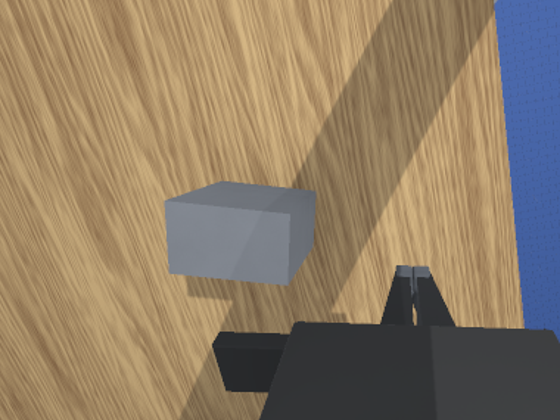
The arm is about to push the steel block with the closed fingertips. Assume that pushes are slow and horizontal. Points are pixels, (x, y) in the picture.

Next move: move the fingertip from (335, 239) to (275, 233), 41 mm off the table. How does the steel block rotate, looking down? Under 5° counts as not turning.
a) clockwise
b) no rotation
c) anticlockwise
b
